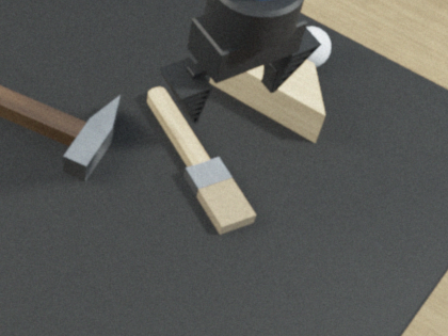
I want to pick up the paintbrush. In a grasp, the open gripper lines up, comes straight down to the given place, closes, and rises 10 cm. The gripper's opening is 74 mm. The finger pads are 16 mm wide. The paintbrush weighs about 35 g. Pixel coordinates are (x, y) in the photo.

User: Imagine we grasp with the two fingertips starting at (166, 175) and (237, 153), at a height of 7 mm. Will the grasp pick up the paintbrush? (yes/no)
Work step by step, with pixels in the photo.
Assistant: Way in: clear.
The fingers overlap it by 6 mm from their tips.
Width at the pads: 34 mm
Once gripped, the pads press on it head-on.
Weight: about 35 g
Center of mass: (199, 164), 3 mm horizontally from the middle of where it's gripped
The pads can hold that.
Answer: yes
